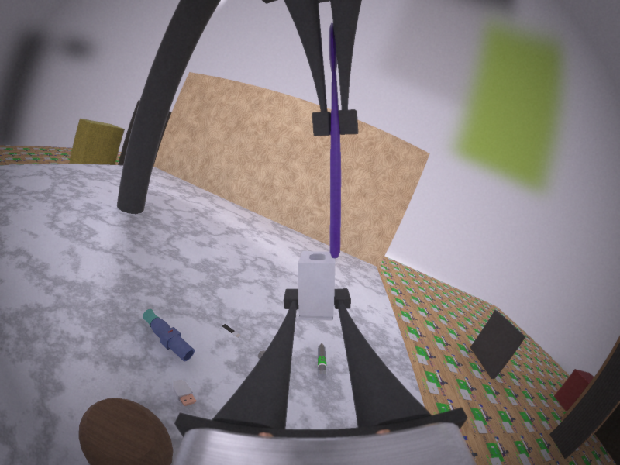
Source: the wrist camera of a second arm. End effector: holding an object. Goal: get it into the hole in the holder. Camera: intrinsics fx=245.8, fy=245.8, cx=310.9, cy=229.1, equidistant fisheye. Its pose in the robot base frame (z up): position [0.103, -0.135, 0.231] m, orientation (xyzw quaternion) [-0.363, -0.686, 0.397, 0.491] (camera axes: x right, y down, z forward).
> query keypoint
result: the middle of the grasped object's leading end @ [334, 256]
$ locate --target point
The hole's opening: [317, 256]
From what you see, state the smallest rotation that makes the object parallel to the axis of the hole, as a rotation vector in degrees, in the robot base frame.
[0, 0, 0]
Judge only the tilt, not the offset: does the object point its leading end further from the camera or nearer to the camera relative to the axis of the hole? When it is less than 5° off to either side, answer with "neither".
neither
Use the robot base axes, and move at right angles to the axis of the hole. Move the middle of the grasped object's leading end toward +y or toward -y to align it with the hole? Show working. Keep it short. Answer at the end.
Move to the right ≈ -11.2 mm, along [-0.19, 0.90, 0.38]
Move further from the camera ≈ -0.5 mm, along [-0.98, -0.20, -0.02]
y: -11.2 × 0.9 + -0.5 × -0.2 = -10.0 mm
Answer: -y
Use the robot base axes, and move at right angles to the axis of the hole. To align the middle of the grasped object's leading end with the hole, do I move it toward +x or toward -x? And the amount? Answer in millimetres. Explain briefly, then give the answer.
Move to the right ≈ -11.2 mm, along [-0.19, 0.90, 0.38]
Move further from the camera ≈ -0.5 mm, along [-0.98, -0.20, -0.02]
x: -11.2 × -0.19 + -0.5 × -0.98 = 2.6 mm
Answer: 2.6 mm +x
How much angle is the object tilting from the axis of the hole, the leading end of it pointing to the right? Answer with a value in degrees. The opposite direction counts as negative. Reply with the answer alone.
0
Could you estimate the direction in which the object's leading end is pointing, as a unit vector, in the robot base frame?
[-0.06, 0.39, -0.92]
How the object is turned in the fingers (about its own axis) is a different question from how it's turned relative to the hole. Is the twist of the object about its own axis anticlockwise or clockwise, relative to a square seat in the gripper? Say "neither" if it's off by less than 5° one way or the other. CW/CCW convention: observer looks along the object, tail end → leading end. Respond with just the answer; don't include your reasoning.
anticlockwise
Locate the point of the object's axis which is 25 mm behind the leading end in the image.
[335, 218]
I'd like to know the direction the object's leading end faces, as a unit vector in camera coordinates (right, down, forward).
[0.00, 0.98, 0.17]
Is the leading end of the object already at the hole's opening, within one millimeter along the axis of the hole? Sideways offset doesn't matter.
yes
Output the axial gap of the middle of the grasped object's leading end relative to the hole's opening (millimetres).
0.2
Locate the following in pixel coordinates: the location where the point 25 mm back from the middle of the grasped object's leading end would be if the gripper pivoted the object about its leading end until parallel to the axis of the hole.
[335, 218]
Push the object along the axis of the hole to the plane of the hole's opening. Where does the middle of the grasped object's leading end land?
[334, 256]
